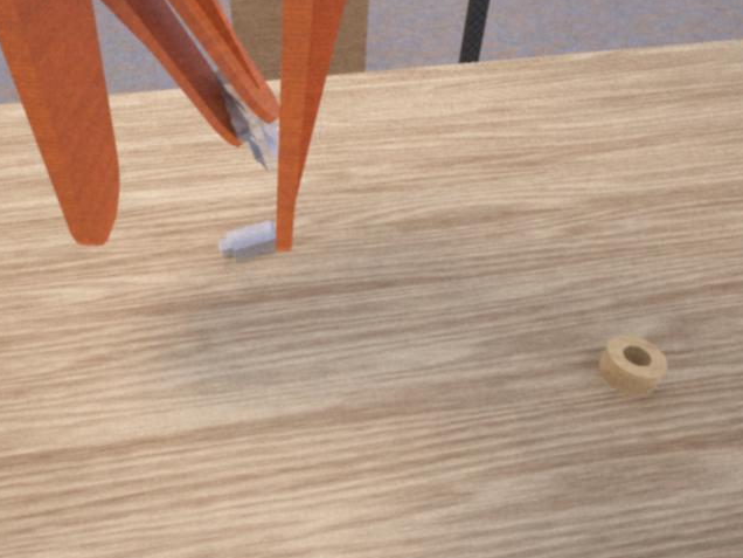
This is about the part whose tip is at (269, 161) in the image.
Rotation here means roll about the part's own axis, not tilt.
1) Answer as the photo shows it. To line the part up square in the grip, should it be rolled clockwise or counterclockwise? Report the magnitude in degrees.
counterclockwise, 7 degrees

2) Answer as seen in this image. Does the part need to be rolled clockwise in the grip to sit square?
no

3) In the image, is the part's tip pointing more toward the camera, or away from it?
toward
